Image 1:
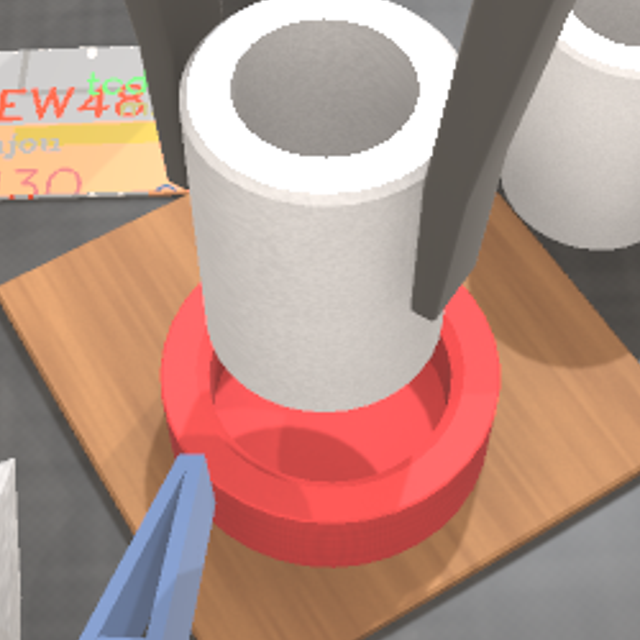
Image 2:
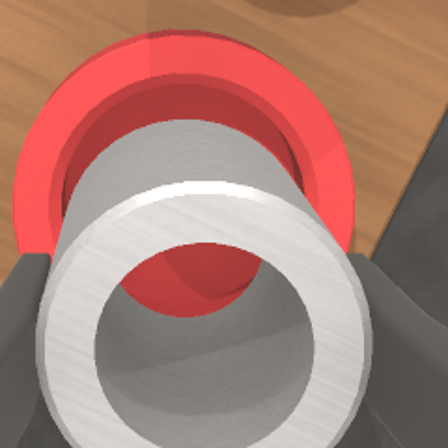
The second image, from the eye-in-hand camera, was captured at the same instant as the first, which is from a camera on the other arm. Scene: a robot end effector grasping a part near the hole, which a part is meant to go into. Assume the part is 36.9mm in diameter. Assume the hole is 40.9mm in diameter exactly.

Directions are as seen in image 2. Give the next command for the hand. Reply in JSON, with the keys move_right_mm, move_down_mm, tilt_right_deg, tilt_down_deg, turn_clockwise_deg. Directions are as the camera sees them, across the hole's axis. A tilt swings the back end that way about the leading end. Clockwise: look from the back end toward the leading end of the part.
{"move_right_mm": 0.5, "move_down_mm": -1.1, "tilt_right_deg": 0, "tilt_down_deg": 0, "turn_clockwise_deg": 0}
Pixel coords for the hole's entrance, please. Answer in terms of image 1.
[330, 366]
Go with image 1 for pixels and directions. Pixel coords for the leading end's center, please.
[324, 308]
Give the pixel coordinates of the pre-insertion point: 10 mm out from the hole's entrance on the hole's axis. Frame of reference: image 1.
[330, 334]
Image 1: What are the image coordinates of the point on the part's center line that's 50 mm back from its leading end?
[324, 92]
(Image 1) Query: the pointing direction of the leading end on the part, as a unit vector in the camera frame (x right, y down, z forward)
[-0.02, 0.49, 0.87]
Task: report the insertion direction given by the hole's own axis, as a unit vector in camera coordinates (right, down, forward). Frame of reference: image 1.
[-0.02, 0.48, 0.87]
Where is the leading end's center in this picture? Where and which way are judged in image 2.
[185, 240]
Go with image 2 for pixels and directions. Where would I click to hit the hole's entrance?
[183, 207]
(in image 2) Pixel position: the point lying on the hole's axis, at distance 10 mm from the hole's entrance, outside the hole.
[186, 220]
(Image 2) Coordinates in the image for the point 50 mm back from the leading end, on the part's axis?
[203, 346]
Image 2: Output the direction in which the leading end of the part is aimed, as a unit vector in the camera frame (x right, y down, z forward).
[0.00, -0.12, 0.99]
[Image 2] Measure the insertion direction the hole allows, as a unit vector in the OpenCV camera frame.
[0.00, -0.13, 0.99]
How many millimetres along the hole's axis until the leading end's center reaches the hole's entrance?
18.8 mm
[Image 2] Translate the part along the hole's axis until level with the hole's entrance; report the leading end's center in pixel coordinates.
[180, 214]
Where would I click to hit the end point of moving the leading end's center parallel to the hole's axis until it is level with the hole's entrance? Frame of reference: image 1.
[324, 370]
